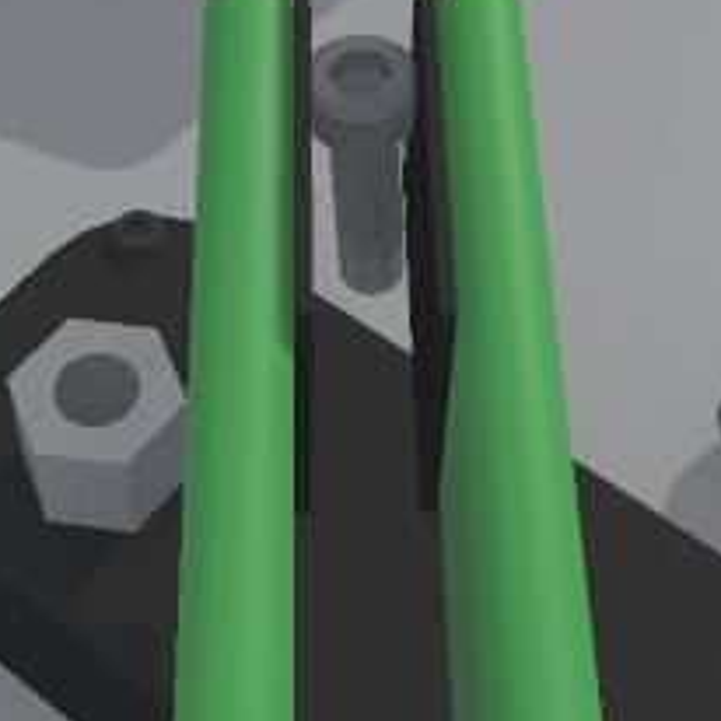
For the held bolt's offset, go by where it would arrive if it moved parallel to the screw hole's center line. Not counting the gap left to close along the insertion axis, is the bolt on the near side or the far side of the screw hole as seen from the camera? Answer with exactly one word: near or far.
far
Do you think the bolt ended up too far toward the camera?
No
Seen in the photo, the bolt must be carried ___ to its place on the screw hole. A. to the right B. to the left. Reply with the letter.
B
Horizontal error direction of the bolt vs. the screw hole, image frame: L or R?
R
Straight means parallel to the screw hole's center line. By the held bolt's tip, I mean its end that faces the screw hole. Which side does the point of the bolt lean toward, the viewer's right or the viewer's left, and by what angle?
The viewer's right, 3°
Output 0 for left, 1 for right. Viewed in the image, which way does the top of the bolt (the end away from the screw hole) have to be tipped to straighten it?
1
